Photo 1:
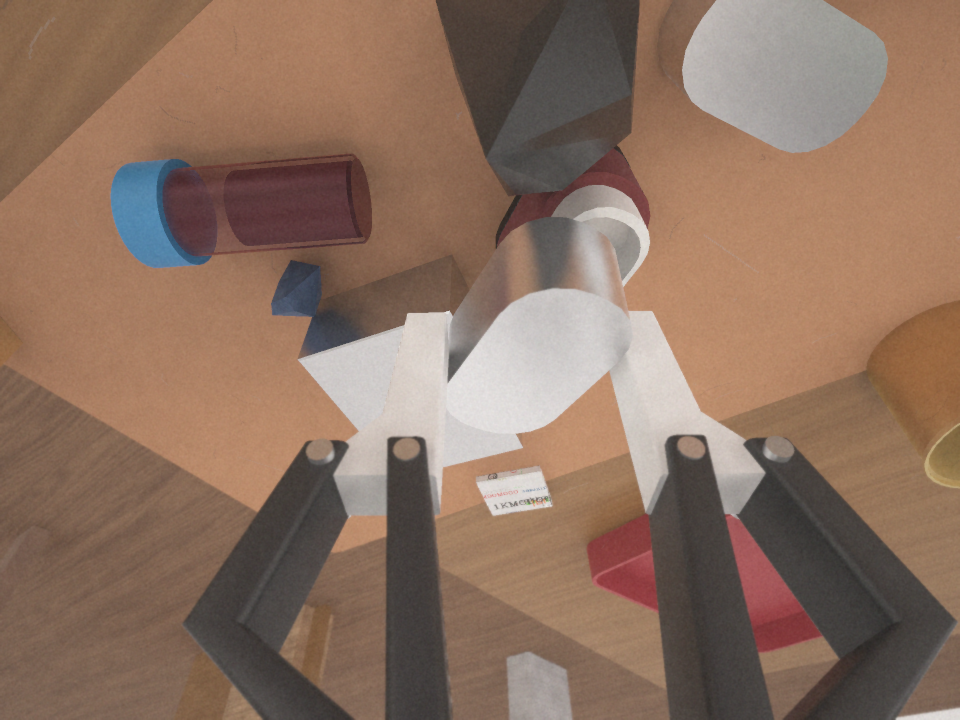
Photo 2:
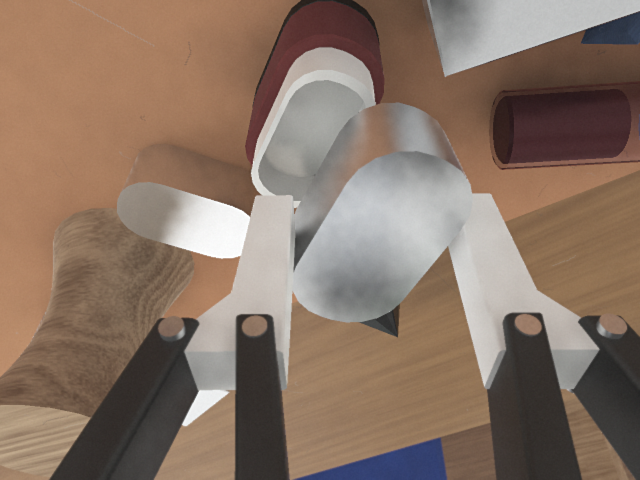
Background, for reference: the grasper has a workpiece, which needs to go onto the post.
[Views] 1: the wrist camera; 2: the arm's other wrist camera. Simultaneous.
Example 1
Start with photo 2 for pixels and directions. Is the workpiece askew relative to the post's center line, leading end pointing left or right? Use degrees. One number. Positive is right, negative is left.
-2.9

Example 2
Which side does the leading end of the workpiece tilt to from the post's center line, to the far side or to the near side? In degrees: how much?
6.2° to the far side

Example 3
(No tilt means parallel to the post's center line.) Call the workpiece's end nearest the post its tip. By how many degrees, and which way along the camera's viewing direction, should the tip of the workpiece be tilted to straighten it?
6.2° toward the camera

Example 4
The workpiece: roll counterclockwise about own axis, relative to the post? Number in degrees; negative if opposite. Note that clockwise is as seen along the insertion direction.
-1.0

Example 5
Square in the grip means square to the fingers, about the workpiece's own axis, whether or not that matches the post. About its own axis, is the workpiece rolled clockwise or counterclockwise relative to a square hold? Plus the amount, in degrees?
26.8° clockwise

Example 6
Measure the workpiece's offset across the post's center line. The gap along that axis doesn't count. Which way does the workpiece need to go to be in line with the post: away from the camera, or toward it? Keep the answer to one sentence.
It needs to go toward the camera.

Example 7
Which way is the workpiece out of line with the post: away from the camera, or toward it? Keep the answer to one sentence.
It is out of line away from the camera.

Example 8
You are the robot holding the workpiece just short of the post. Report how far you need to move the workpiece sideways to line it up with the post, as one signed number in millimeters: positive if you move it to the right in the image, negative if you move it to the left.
-15.2 mm

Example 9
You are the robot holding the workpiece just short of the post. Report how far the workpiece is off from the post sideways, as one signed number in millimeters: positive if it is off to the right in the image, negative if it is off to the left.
+15.2 mm
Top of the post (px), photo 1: (577, 283)
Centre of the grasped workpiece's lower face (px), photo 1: (527, 301)
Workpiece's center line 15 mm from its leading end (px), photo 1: (529, 344)
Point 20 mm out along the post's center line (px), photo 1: (589, 329)
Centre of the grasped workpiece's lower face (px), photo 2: (366, 191)
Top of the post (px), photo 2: (310, 146)
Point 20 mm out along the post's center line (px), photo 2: (308, 192)
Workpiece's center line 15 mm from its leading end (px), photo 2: (372, 225)
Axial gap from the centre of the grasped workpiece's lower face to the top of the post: 14.2 mm
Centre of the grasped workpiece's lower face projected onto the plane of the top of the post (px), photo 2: (363, 160)
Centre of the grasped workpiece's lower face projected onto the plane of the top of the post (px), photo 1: (523, 270)
